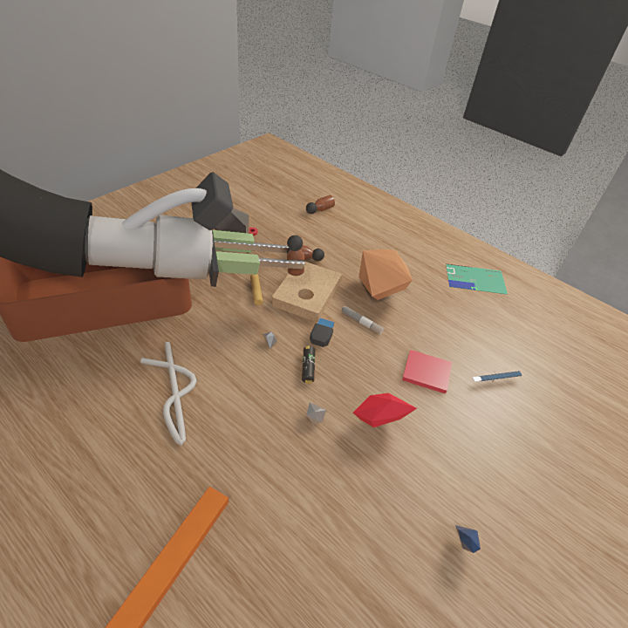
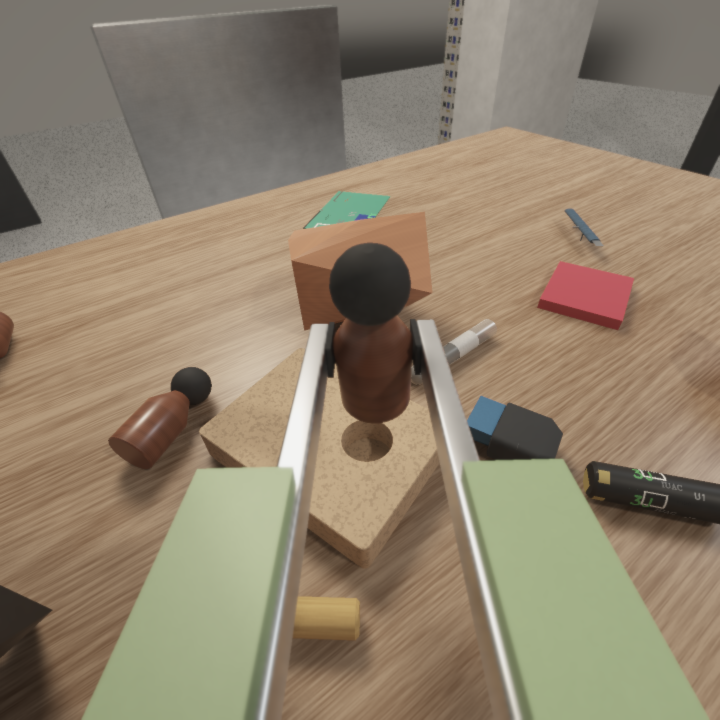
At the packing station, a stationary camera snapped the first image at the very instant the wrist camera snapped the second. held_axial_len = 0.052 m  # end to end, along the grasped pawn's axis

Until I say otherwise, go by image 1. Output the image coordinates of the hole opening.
(305, 294)
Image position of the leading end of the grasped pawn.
(296, 270)
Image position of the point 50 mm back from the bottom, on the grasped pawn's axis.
(294, 238)
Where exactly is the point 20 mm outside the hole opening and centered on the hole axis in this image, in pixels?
(306, 282)
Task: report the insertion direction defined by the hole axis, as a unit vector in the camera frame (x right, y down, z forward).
[-0.08, 0.70, 0.71]
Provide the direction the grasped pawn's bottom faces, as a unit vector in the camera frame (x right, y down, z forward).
[0.00, 0.70, 0.71]
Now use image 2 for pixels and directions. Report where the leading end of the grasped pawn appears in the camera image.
(375, 395)
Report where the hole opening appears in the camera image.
(367, 439)
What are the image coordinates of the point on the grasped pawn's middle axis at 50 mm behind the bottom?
(368, 258)
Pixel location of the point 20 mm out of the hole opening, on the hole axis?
(365, 408)
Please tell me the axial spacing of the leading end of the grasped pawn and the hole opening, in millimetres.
46 mm
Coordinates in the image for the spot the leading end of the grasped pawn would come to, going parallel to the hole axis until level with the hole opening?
(377, 475)
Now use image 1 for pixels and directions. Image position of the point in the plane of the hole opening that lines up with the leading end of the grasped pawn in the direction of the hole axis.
(294, 297)
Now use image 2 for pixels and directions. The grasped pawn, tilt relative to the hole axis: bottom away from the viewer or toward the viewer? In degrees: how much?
Away, 4.8°
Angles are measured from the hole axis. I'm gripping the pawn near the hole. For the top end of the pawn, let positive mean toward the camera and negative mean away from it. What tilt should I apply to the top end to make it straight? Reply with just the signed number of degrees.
-4.8
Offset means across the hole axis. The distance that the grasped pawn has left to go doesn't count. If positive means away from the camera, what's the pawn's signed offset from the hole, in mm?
-17 mm
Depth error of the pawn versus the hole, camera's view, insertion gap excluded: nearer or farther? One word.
nearer
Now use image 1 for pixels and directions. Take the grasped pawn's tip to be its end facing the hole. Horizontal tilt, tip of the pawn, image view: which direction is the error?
Right
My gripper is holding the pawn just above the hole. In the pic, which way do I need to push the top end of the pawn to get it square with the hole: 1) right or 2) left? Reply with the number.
1
